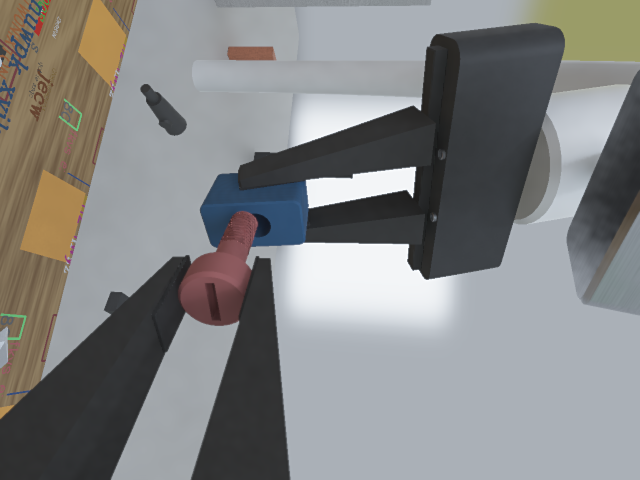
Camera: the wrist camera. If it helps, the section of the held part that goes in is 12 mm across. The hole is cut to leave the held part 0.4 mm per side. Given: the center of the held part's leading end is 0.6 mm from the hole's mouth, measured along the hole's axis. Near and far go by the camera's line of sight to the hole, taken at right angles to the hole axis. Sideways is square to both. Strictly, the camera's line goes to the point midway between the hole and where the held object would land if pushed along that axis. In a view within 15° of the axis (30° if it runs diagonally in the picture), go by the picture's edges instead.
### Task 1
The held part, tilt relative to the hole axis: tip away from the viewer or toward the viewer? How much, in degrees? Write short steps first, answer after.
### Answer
If it were straight, the held part would be seen about 37° from end-on
It's seen about 32° from end-on
Its back end leans 37 - 32 = 5° toward the viewer, so its tip points away from the viewer
So: 5° away

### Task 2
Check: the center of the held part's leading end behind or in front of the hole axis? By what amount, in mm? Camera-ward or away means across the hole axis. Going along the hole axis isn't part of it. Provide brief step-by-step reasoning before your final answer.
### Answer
Tip at (244, 222), hole at (256, 225)
Gap along the axis ≈ 0.6 mm
Pushed straight in, it lands at (244, 221)
Its miss has a component of 0.2 px toward the viewer
Scale that way ≈ 1.83 px/mm
Offset = 0.2 / 1.83 = 0.1 mm
So: 0.1 mm in front

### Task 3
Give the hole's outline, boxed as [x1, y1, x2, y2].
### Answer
[241, 213, 270, 237]

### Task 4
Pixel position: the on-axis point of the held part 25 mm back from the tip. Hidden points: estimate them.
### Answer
(231, 255)

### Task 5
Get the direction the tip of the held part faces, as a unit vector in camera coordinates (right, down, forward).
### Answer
[0.02, -0.53, 0.85]

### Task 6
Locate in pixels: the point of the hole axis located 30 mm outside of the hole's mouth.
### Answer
(242, 272)

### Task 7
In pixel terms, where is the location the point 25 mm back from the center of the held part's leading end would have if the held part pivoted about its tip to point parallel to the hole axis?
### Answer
(231, 260)

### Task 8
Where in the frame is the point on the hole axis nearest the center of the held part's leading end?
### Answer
(256, 226)
